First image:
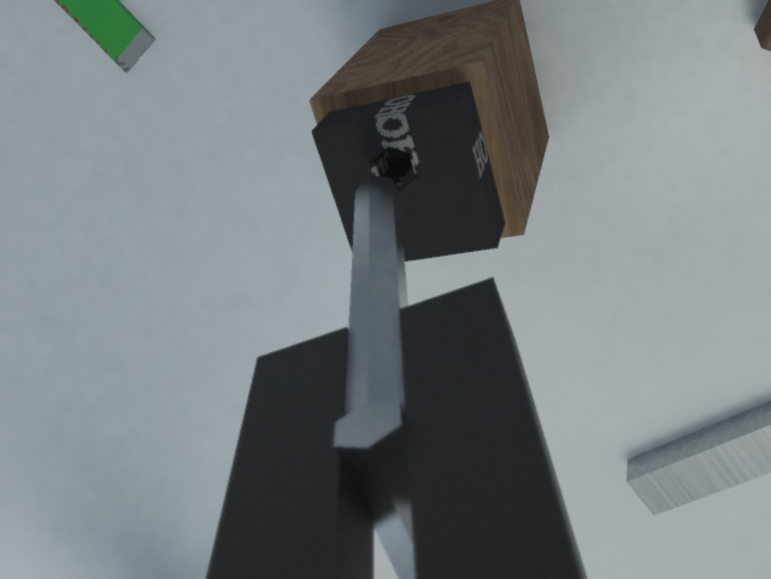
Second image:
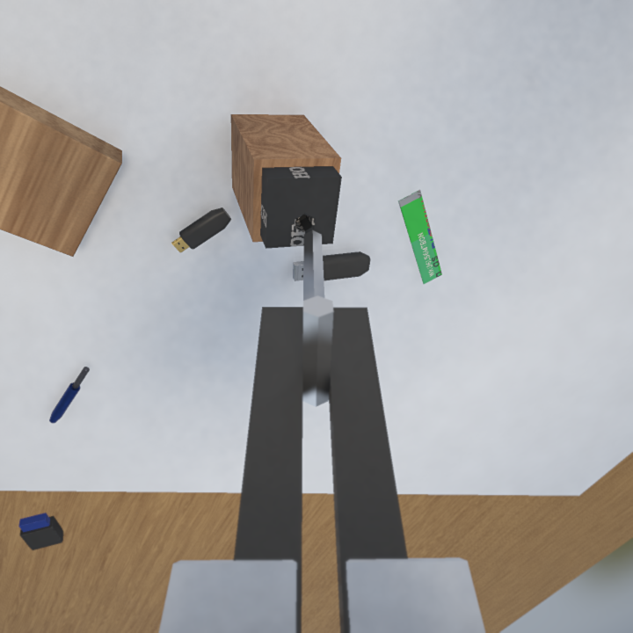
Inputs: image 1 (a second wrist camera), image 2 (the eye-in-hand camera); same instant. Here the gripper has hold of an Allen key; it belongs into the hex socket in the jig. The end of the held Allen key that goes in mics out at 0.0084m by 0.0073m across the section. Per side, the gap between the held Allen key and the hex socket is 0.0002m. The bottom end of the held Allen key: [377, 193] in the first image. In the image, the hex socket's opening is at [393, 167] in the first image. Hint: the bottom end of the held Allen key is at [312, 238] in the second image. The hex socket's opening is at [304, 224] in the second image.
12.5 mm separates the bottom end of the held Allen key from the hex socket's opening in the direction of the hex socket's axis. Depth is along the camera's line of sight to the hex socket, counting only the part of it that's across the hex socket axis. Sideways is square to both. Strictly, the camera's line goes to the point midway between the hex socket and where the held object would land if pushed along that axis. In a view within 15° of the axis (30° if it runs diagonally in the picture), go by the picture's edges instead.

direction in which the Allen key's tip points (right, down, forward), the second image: [-0.02, -0.64, 0.77]
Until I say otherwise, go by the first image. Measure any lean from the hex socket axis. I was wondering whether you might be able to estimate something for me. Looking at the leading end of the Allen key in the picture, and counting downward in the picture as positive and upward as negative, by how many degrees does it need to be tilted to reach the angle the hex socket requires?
-5°
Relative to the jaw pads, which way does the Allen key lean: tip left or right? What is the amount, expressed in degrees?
0°
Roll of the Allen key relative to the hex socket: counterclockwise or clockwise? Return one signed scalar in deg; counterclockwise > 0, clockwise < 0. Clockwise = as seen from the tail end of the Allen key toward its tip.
4
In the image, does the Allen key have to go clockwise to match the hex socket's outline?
Yes.
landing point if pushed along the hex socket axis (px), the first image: [393, 168]
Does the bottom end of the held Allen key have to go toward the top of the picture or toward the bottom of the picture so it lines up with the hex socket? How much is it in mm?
0.1 mm up
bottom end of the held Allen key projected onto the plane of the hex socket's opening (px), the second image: [304, 224]
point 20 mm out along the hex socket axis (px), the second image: [317, 248]
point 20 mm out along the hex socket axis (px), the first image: [366, 210]
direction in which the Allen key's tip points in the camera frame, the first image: [-0.01, -0.43, 0.90]
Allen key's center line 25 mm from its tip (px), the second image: [313, 272]
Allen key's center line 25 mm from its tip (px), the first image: [378, 245]
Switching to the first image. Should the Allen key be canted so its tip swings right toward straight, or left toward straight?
Right
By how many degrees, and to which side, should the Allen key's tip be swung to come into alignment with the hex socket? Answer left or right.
15 degrees, right
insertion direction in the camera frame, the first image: [0.25, -0.50, 0.83]
